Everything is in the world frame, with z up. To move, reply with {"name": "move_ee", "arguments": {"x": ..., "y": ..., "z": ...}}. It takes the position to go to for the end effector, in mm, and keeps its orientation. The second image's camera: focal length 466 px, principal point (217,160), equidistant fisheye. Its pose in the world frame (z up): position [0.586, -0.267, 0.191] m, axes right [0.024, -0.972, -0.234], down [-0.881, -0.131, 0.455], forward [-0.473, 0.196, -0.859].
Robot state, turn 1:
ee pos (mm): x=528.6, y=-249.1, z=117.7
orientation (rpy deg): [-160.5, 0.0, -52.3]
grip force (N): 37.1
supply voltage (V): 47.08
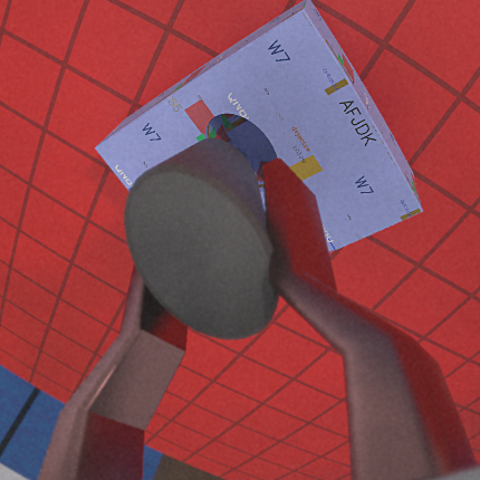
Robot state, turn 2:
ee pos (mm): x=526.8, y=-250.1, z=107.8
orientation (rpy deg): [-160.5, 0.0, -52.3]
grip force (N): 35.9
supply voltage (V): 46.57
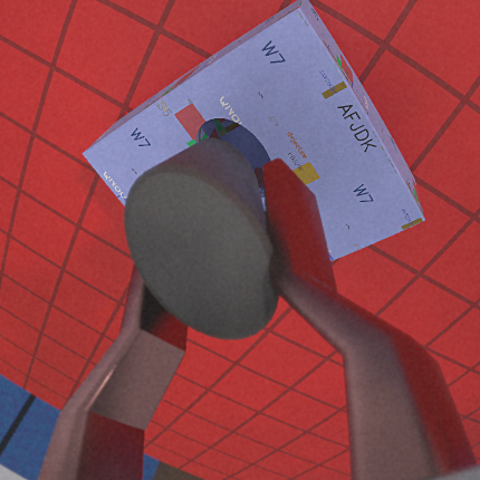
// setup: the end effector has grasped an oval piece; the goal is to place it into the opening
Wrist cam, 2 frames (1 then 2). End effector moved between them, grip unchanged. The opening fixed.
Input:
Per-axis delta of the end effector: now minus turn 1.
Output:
x=-1.8, y=-1.0, z=-9.9
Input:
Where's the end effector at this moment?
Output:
x=526.8, y=-250.1, z=107.8
